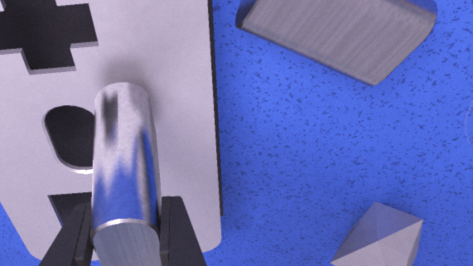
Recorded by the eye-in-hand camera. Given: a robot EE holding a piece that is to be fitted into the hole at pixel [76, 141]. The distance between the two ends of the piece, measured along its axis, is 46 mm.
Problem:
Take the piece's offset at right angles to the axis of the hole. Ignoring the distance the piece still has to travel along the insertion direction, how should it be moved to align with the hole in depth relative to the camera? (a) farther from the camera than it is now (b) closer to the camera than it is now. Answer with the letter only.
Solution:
a

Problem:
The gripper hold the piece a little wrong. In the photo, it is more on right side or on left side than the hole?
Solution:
Right side

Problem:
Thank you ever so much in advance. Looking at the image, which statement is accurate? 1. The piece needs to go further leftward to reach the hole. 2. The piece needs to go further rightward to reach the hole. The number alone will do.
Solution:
1

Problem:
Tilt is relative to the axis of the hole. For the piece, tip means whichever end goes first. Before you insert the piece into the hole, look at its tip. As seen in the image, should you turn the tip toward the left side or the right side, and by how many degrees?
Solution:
The right side, 4 degrees

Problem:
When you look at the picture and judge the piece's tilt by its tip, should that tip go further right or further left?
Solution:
The tip should go further right.

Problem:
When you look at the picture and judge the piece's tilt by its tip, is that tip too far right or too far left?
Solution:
The tip is too far left.
